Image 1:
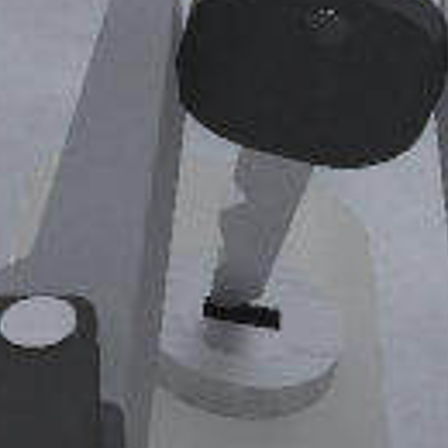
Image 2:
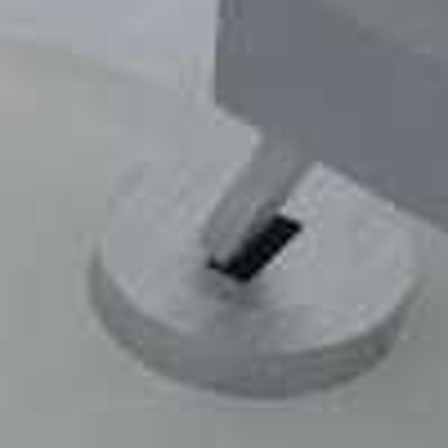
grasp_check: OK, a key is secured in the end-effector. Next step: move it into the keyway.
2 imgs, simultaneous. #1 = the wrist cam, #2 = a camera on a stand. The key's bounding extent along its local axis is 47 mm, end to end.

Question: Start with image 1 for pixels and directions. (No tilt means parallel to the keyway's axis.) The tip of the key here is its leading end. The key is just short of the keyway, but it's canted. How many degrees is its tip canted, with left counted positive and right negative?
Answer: +3°

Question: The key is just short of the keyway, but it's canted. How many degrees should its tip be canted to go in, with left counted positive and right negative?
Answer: -3°

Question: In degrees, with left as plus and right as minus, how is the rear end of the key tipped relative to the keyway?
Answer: -3°

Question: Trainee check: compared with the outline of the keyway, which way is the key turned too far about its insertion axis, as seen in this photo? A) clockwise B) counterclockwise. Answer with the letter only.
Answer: A

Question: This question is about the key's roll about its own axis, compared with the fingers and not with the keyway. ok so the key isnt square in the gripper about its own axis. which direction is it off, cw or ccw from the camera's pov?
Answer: cw

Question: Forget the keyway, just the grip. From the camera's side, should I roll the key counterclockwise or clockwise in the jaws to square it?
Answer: counterclockwise

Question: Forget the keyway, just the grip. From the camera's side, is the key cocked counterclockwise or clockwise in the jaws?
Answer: clockwise

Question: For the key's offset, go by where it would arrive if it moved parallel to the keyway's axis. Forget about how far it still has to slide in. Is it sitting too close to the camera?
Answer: No

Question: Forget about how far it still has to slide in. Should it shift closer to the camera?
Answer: Yes

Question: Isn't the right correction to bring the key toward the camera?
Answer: Yes

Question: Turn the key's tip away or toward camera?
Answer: toward

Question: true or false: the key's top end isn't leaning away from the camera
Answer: true

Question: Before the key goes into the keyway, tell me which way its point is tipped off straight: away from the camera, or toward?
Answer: Away

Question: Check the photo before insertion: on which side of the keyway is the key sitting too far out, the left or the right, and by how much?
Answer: The left, 2.4 mm

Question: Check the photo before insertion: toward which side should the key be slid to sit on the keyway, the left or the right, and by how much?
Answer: The right, 2.4 mm
